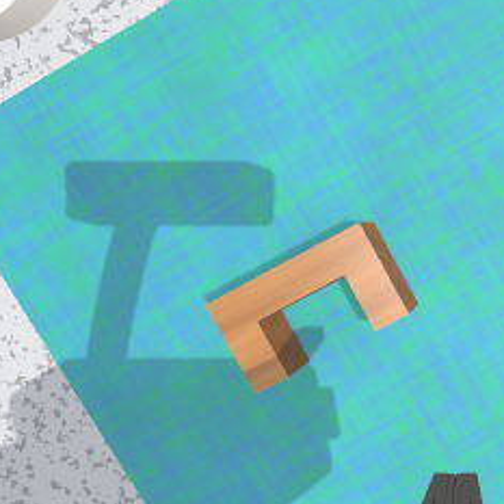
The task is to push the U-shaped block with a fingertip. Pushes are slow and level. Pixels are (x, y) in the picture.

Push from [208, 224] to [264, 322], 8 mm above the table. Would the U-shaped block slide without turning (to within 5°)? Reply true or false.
false
